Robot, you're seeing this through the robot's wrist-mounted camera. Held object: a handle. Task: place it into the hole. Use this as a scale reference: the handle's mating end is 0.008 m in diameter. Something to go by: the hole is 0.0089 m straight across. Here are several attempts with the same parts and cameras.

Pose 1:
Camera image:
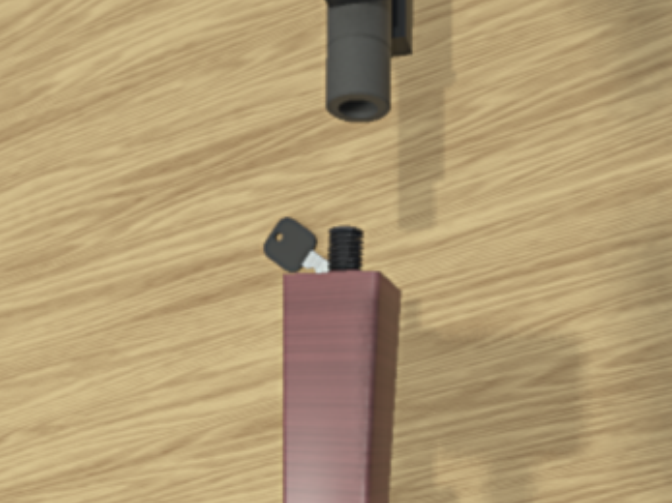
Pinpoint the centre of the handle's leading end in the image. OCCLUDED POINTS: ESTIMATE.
x=346, y=230
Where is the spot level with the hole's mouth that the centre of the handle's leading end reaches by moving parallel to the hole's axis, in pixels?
x=347, y=109

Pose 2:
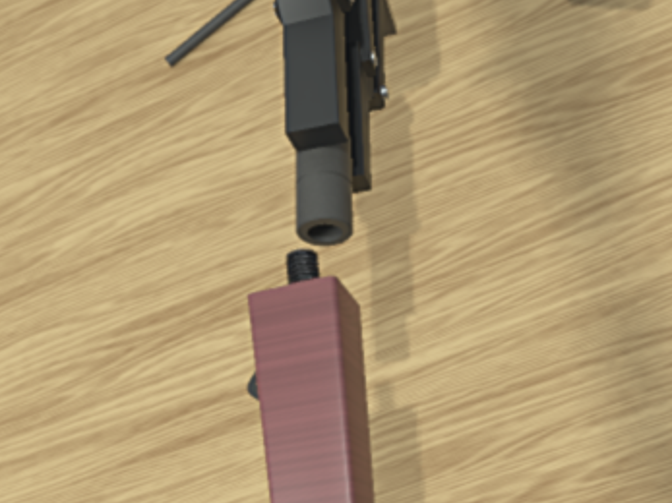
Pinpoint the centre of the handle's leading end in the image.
x=301, y=255
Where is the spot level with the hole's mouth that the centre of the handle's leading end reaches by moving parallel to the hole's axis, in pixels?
x=301, y=217

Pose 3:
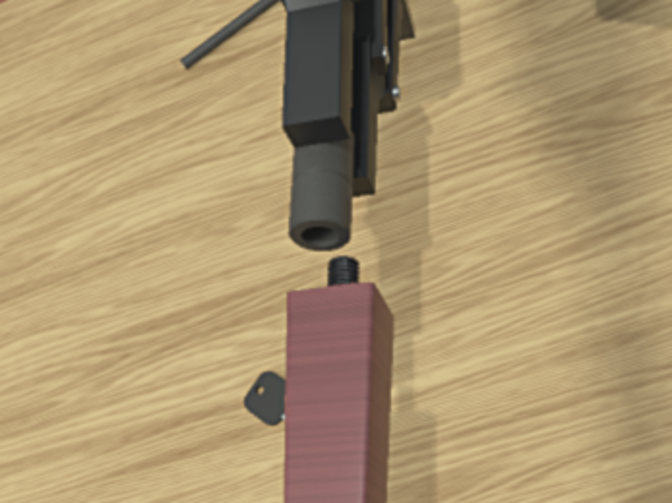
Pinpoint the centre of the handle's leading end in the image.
x=343, y=262
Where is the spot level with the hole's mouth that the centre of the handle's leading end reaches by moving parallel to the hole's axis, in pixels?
x=344, y=259

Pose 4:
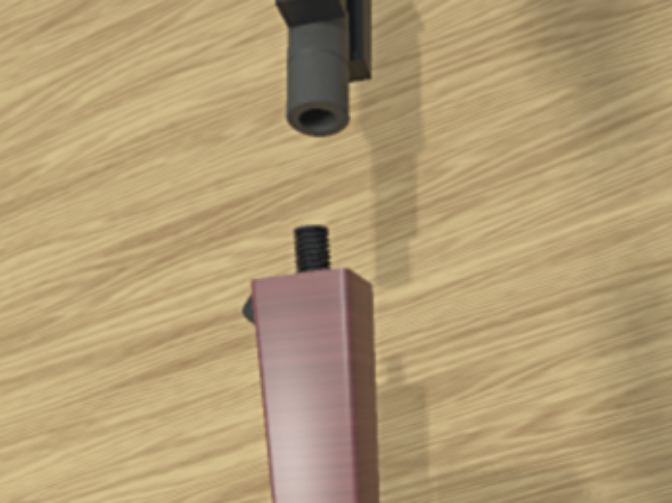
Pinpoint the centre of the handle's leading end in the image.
x=311, y=229
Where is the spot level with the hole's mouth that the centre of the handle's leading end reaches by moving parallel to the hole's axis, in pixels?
x=311, y=113

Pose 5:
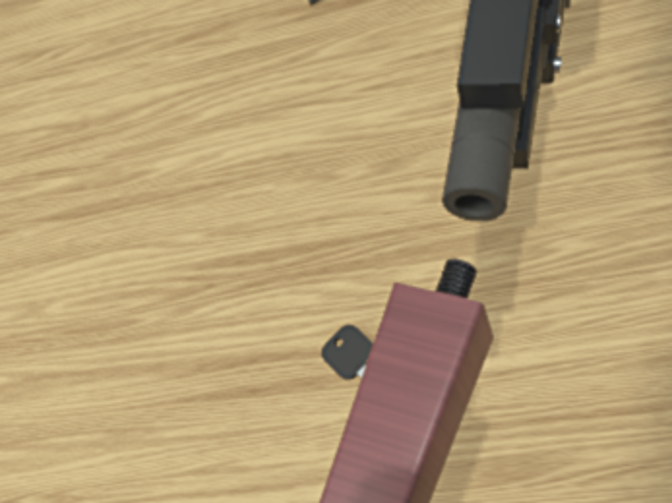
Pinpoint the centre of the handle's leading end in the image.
x=461, y=266
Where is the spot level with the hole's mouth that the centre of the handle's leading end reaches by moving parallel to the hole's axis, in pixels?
x=468, y=227

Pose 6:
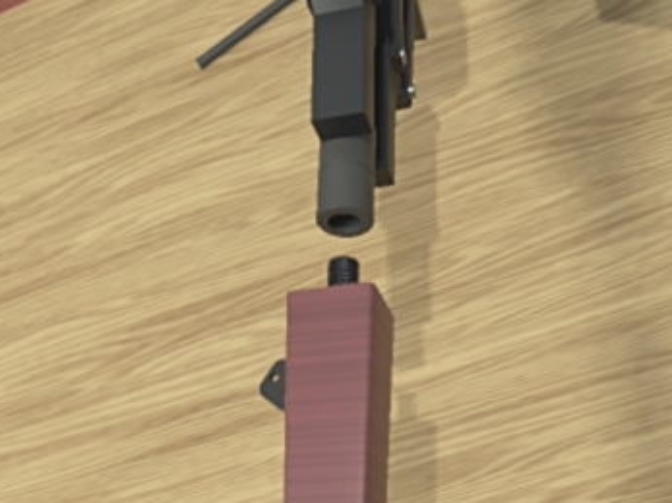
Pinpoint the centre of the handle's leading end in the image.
x=343, y=262
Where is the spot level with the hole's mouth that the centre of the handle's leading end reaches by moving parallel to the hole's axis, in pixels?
x=345, y=223

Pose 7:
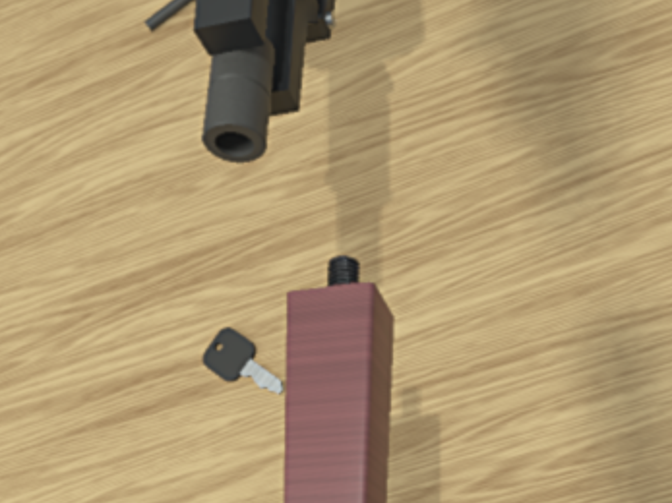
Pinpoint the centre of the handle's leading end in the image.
x=343, y=262
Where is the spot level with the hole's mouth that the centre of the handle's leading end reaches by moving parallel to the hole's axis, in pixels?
x=345, y=195

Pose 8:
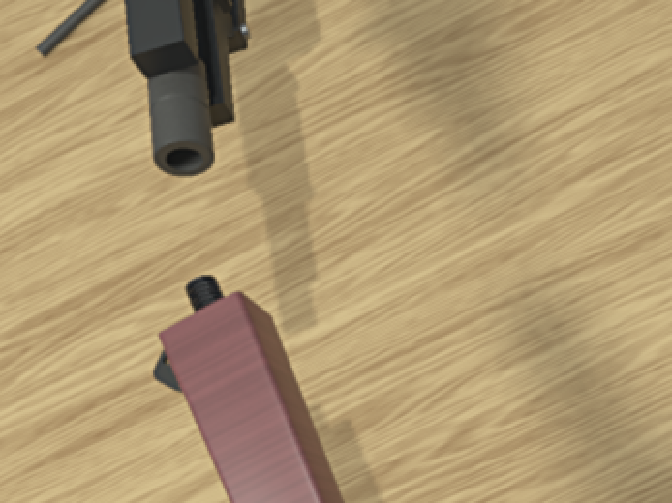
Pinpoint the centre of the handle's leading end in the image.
x=200, y=283
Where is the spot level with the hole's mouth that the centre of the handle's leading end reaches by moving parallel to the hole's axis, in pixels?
x=190, y=176
